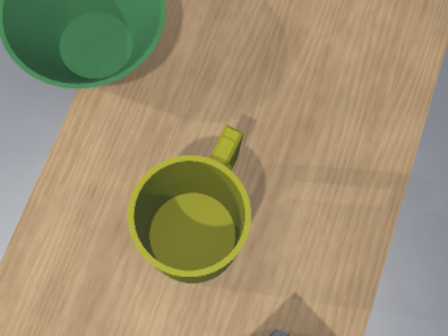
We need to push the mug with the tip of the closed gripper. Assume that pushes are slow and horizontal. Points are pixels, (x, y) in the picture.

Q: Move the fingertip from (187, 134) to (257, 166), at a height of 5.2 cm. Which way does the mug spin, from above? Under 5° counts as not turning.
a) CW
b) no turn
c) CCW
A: a
